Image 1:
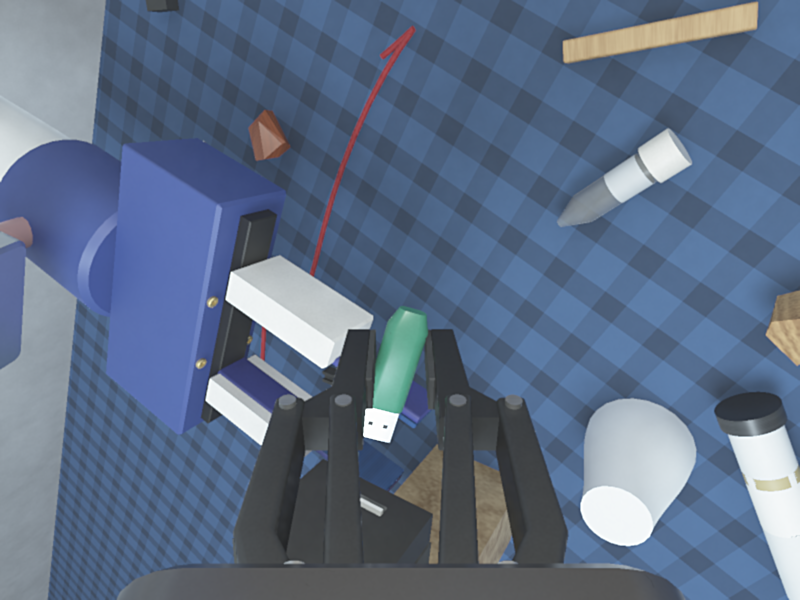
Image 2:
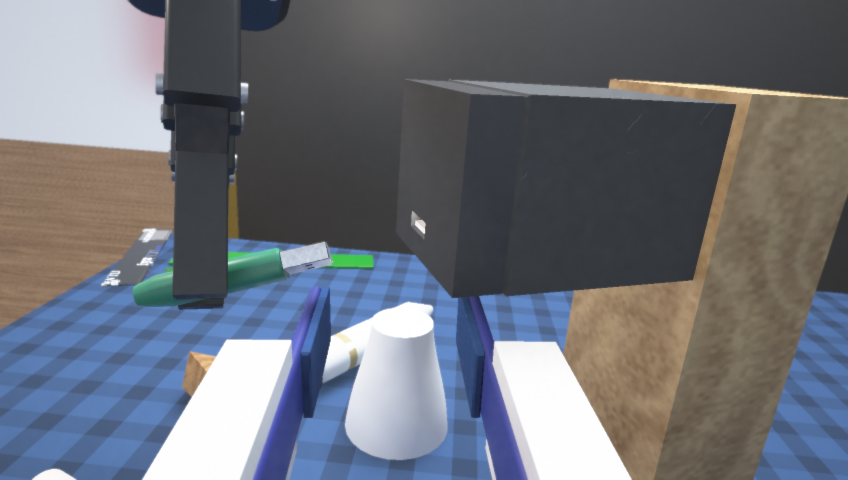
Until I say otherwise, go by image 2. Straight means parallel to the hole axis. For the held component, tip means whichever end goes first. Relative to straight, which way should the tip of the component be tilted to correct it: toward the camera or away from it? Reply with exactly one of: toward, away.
away
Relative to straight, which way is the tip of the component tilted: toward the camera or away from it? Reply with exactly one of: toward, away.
toward
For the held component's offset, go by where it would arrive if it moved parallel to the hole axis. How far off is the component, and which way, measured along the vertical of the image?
6.8 mm toward the bottom
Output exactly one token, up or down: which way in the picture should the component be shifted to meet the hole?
up
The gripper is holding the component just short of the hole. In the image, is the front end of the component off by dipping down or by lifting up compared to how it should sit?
up
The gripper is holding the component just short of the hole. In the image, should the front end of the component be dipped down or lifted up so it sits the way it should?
down
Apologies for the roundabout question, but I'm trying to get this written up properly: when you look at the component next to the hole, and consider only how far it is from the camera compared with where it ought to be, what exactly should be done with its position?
Move it farther from the camera
